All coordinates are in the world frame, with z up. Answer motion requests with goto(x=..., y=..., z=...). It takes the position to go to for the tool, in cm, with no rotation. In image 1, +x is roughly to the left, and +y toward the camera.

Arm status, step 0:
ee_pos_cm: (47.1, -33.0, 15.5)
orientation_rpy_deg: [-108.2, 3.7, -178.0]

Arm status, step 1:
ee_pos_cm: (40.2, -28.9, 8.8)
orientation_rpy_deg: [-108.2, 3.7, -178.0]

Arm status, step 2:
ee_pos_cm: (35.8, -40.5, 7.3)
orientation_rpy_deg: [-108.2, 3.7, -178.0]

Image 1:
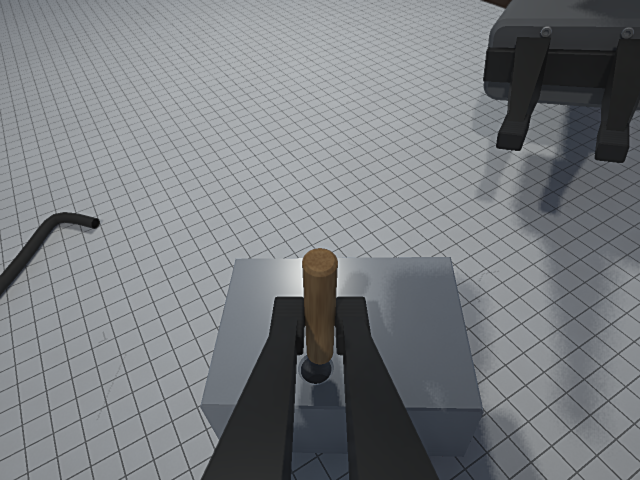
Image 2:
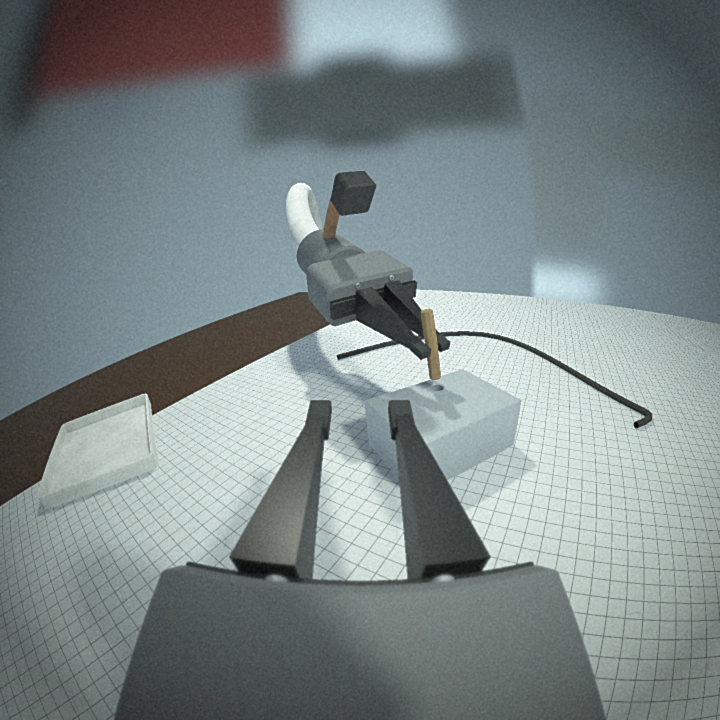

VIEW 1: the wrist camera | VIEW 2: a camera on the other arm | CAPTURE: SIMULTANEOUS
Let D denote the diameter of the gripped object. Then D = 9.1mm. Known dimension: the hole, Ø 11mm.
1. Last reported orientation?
[-108.2, 3.7, -178.0]
